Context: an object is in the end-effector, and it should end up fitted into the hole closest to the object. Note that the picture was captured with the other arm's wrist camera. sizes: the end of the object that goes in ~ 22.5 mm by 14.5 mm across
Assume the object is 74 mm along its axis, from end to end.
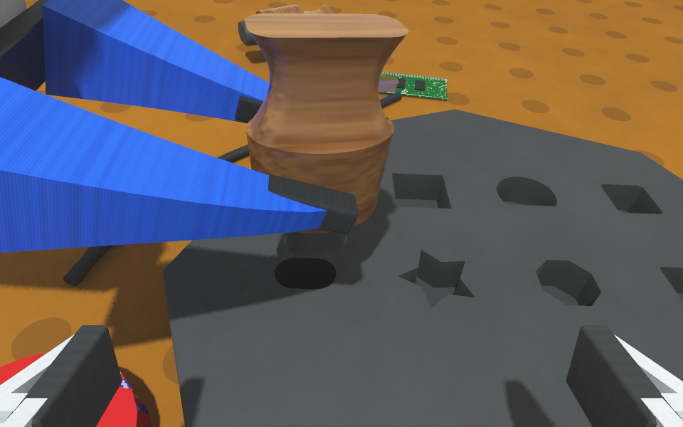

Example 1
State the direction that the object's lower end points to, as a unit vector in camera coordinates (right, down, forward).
[-0.08, 0.78, 0.62]

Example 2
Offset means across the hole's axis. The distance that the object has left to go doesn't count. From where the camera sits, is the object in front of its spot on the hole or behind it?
behind

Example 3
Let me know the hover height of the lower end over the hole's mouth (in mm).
15.3 mm

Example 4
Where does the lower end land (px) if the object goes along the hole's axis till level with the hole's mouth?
(315, 269)

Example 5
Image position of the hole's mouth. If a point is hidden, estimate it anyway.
(305, 272)

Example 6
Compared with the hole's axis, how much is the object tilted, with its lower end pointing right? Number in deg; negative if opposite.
-2.0

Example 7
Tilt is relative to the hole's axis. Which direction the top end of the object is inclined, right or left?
It is inclined to the right.

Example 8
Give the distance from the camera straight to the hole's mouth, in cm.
17.1 cm

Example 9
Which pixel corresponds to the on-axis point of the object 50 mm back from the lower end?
(323, 111)

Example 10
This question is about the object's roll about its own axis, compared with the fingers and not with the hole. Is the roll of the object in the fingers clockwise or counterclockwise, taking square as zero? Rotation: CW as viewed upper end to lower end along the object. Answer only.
counterclockwise

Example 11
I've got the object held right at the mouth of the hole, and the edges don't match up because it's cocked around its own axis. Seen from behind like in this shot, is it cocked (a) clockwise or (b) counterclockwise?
b

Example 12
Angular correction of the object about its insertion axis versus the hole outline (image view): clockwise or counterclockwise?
clockwise

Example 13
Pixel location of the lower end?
(315, 240)

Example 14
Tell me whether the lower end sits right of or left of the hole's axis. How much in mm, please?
right, 3.7 mm

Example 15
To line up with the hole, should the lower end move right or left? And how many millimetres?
left, 3.7 mm

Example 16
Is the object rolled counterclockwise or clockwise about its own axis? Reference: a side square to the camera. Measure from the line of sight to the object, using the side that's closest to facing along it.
counterclockwise

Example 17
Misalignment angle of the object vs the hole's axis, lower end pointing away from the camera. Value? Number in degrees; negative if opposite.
-2.4

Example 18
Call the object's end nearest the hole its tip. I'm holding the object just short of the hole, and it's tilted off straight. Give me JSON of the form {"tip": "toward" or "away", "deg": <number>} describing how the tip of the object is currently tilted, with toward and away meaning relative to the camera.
{"tip": "toward", "deg": 2.4}
